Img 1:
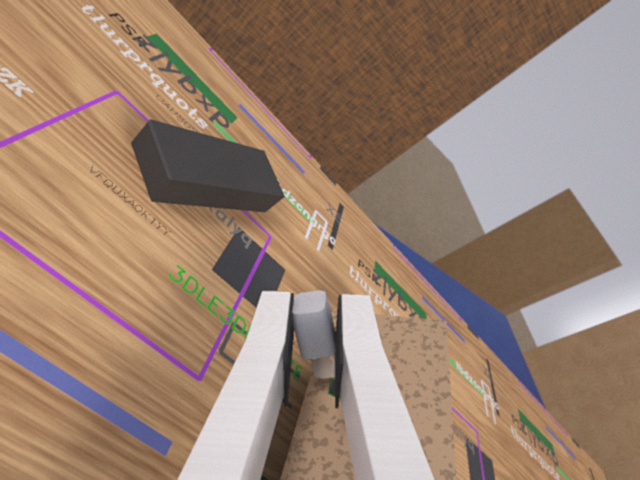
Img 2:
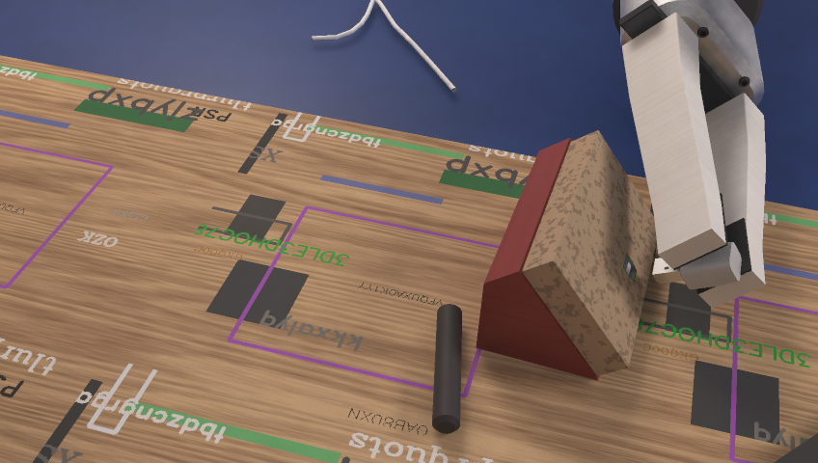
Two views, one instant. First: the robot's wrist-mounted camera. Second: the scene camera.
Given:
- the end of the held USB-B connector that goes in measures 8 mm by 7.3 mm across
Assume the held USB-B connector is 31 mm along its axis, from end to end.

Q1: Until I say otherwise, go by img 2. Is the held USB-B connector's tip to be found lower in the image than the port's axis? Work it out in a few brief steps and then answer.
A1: Tip at x=656, y=272, port at x=630, y=268
Gap along the axis ≈ 8.6 mm
Pushed straight in, it lands at x=637, y=278
Its miss has a component of 12.1 px toward the bottom of the picture
Scale that way ≈ 2.55 px/mm
Offset = 12.1 / 2.55 = 4.7 mm
So: Yes

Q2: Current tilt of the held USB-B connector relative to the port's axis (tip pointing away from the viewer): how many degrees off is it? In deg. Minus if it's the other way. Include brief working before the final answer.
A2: If it were straight, the held USB-B connector would be seen about 67° from end-on
It's seen about 68° from end-on
Its rear end leans 68 - 67 = 1° away from the viewer, so its tip points toward the viewer
So: -1

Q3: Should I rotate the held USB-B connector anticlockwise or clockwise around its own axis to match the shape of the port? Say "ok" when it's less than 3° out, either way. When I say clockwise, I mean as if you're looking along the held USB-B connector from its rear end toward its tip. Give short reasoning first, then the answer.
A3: Across its tip, its midline runs from x=655, y=280 to x=658, y=264
Matched to the port, that would run from x=654, y=279 to x=658, y=266
So it's rolled about 11° anticlockwise
So: Clockwise

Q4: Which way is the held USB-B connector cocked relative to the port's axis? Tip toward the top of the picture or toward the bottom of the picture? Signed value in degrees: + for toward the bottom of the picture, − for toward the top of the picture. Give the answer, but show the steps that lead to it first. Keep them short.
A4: Tip at x=656, y=272
30 mm back along its center line: x=732, y=261
If it were straight, that would be at x=729, y=249
The difference has a component of 12.7 px toward the bottom of the picture
At about 2.7 px/mm, that's 12.7 / 2.7 = 4.7 mm
Its rear end leans asin(4.7 / 30) = 9° that way, so its tip points toward the top of the picture
So: -9

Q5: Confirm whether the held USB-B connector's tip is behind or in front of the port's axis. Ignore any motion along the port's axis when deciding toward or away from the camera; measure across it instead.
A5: Behind

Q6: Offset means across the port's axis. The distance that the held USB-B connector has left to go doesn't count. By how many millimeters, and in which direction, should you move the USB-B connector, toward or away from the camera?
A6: 3.1 mm toward the camera
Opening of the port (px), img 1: x=340, y=388
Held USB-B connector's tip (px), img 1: x=324, y=370
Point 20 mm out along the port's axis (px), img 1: x=338, y=350
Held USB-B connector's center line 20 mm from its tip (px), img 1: x=314, y=327
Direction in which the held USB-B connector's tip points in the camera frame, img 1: [0.17, 0.89, 0.43]
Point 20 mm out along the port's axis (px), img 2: x=676, y=253
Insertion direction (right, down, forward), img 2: [-0.76, 0.31, 0.57]
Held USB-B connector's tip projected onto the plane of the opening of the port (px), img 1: x=325, y=386
